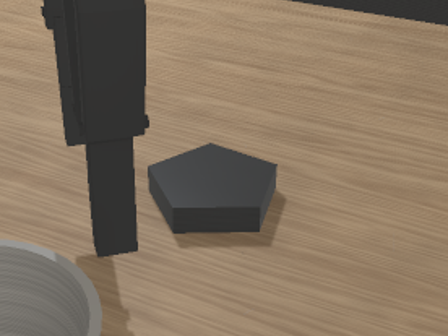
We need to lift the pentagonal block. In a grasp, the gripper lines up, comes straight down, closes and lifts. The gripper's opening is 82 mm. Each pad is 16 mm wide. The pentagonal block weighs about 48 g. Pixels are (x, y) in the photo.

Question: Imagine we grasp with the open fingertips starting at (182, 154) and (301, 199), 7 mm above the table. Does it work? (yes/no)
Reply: yes
